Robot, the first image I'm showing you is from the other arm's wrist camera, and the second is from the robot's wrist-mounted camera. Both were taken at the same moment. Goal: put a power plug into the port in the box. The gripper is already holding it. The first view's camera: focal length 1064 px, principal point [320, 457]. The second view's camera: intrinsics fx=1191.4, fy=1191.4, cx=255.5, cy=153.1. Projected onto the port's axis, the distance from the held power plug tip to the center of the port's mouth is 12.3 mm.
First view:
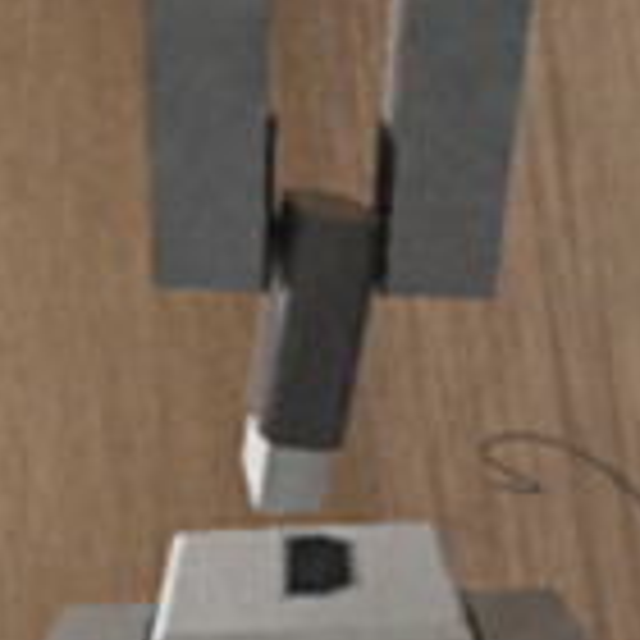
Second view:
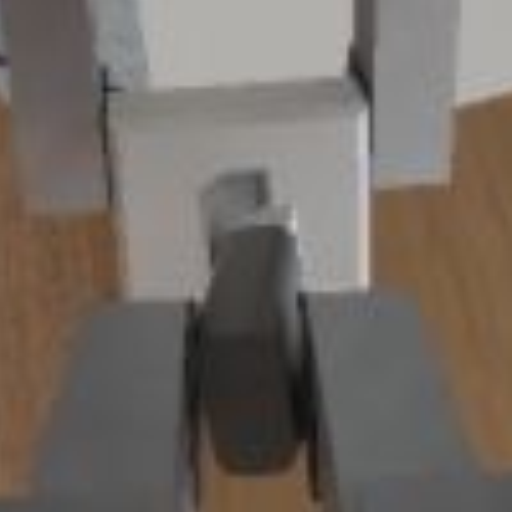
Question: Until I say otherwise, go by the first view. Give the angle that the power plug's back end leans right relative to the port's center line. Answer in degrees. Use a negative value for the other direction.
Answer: 12

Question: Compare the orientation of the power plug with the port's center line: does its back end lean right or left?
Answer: Right

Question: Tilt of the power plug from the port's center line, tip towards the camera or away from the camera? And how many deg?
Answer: 0°

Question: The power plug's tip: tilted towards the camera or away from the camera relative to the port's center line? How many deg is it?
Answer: 0°

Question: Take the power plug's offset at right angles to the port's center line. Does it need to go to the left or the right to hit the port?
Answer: right

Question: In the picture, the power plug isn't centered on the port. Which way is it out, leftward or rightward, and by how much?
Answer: Leftward, 4.8 mm
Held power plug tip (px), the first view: [281, 487]
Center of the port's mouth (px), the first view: [318, 563]
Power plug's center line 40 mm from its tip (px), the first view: [330, 204]
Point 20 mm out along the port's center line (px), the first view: [313, 435]
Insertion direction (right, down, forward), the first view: [0.03, 0.93, 0.37]
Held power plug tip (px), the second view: [273, 261]
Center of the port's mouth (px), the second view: [236, 229]
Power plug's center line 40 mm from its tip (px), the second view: [246, 406]
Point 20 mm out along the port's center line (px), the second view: [247, 287]
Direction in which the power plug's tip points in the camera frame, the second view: [0.10, -0.37, 0.92]
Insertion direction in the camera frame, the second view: [-0.10, -0.37, 0.92]
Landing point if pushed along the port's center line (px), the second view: [265, 227]
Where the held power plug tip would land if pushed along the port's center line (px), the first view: [285, 564]
